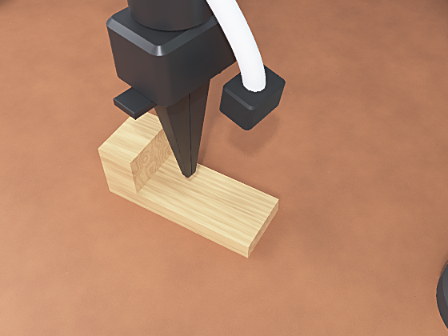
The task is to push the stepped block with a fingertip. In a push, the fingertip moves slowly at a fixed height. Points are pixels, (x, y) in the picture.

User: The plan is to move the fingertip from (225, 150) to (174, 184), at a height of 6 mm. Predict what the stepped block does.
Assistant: It slides along with almost no turn.
